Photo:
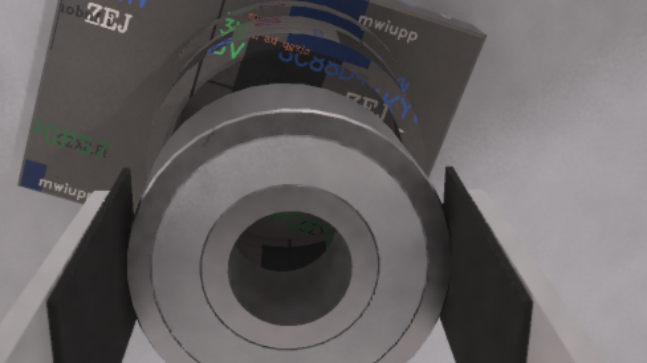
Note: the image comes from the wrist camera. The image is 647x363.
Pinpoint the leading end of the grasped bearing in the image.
[283, 222]
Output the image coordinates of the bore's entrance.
[285, 171]
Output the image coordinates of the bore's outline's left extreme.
[166, 170]
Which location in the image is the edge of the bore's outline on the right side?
[405, 172]
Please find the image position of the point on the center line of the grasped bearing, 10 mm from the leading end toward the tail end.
[286, 247]
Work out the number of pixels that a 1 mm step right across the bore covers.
5.5
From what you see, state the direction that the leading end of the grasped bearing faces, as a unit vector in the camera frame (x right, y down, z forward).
[-0.03, -0.27, 0.96]
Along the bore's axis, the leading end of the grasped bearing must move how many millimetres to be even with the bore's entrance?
24.7 mm
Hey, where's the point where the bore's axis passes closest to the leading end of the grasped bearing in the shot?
[285, 228]
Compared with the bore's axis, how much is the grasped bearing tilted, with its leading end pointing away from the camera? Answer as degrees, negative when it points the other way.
3
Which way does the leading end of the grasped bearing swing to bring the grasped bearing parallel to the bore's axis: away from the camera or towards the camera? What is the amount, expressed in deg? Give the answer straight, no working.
3 deg towards
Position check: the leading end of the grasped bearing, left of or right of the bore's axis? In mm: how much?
0.3 mm left
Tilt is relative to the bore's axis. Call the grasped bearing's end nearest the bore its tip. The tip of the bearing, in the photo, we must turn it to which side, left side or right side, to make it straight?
right
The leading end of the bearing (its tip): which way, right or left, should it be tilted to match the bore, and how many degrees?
Right, 3°
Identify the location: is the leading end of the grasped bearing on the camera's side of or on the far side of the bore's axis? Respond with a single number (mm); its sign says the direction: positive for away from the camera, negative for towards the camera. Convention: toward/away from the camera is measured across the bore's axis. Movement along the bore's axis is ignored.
-1.0
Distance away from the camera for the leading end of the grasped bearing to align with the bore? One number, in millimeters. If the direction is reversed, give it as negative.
1.0
